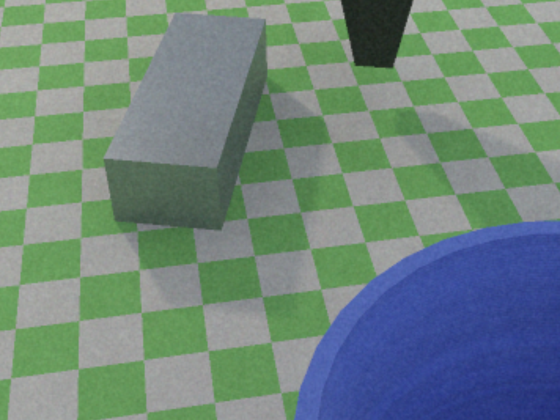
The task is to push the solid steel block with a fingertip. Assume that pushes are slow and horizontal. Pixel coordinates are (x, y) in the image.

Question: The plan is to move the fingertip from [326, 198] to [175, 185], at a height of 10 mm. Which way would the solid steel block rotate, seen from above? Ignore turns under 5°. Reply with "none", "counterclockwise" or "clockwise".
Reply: clockwise
